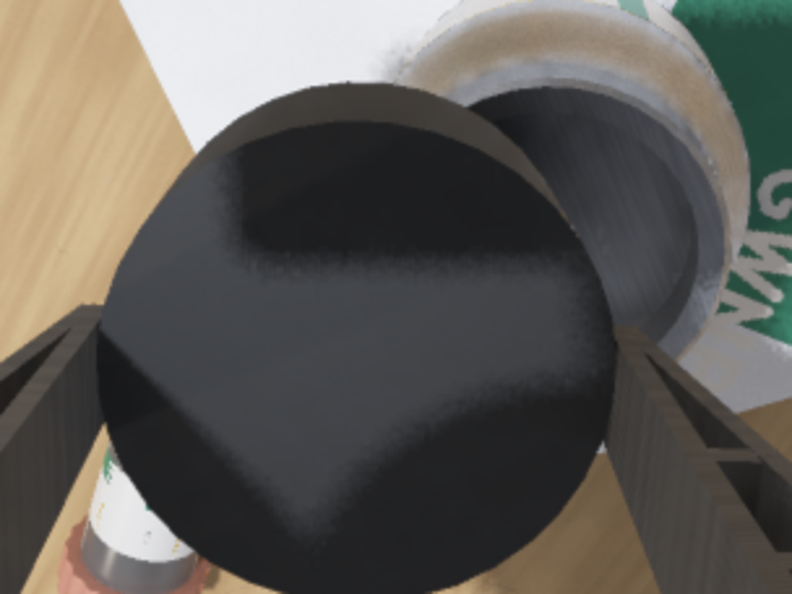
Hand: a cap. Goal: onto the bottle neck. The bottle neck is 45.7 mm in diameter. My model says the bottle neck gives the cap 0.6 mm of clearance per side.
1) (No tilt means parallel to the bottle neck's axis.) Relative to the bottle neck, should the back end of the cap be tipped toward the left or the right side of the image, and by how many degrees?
Toward the left side, 8 degrees
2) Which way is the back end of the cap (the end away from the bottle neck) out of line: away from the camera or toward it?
Toward it
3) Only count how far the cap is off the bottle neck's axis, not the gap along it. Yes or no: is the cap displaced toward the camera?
No
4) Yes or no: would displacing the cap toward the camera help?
Yes
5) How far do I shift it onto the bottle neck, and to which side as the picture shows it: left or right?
21 mm to the right
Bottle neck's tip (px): (548, 253)
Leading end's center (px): (361, 293)
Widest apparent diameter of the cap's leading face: 427 px
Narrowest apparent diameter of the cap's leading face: 403 px
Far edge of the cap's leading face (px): (323, 483)
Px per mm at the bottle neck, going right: 7.9
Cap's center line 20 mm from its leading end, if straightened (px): (327, 372)
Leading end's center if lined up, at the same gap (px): (546, 301)
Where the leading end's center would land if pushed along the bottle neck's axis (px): (381, 247)
